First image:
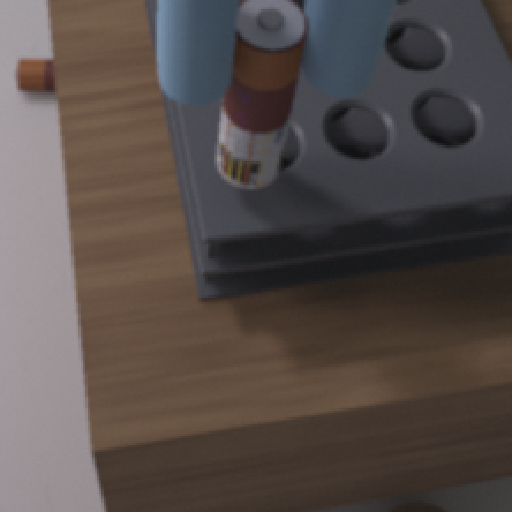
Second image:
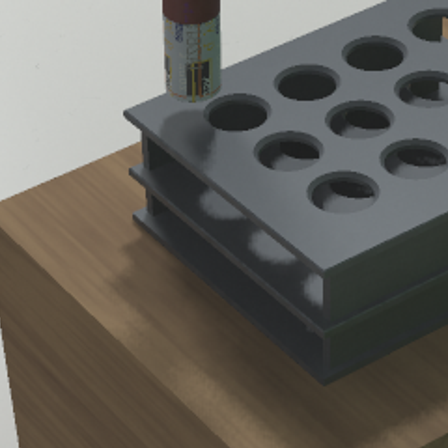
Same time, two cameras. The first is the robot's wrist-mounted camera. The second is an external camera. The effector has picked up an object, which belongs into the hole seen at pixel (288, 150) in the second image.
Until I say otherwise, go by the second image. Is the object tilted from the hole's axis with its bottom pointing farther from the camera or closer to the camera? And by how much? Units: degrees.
0 degrees
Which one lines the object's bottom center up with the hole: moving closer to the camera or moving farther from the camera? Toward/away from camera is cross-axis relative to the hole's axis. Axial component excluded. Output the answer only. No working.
Closer
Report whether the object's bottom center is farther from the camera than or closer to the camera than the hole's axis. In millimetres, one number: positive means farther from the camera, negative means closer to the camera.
+19.7
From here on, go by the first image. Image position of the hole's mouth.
(358, 129)
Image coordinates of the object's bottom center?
(248, 161)
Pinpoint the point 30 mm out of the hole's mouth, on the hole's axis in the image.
(380, 56)
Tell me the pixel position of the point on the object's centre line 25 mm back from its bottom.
(258, 98)
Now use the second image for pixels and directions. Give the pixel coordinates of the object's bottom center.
(193, 87)
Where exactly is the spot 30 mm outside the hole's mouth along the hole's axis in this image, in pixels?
(286, 45)
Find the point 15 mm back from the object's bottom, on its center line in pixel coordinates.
(192, 36)
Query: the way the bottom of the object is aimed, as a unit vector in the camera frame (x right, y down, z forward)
[0.05, 0.73, 0.68]
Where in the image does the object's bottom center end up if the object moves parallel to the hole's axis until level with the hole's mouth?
(194, 111)
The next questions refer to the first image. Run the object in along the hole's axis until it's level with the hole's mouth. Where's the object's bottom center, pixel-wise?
(246, 176)
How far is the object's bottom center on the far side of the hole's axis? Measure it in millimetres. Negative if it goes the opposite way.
-20.0
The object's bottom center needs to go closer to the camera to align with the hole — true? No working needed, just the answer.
No
